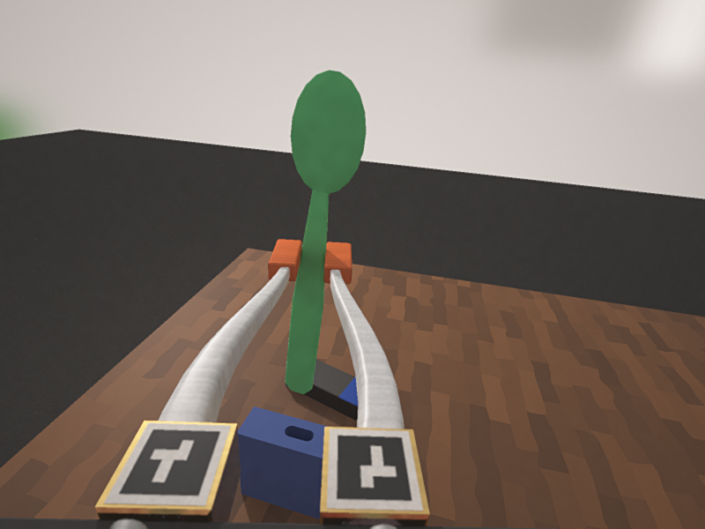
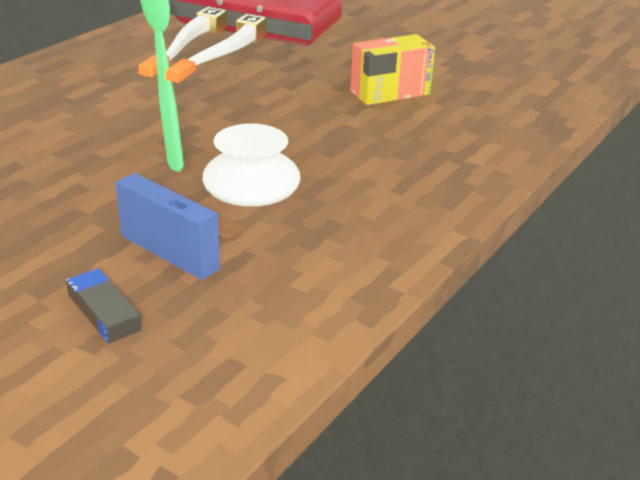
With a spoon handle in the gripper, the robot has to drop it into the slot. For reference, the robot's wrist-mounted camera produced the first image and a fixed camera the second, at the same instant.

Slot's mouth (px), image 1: (299, 433)
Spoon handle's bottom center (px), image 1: (297, 389)
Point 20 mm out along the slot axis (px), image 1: (299, 405)
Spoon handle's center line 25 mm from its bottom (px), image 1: (302, 350)
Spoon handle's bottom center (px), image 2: (176, 169)
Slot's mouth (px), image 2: (177, 204)
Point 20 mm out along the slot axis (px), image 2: (176, 180)
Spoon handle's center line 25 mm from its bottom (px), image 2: (172, 137)
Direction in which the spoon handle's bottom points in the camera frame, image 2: [0.03, 0.86, 0.52]
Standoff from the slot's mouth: 29.6 mm
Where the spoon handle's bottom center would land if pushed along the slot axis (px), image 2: (178, 204)
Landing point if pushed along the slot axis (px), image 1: (297, 432)
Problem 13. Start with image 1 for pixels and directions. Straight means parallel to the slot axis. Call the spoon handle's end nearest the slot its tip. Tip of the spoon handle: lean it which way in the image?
Right
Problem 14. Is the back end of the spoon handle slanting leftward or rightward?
It slants rightward.
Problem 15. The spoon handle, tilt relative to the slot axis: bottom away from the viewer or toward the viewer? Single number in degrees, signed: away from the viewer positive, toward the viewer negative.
1
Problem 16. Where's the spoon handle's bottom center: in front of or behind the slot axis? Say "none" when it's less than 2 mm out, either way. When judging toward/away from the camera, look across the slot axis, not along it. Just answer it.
none
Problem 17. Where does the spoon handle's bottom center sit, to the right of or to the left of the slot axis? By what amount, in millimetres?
1.0 mm left
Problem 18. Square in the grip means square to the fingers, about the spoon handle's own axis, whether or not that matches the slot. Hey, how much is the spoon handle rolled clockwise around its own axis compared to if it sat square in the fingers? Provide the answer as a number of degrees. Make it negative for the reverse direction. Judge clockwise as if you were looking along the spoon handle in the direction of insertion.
18
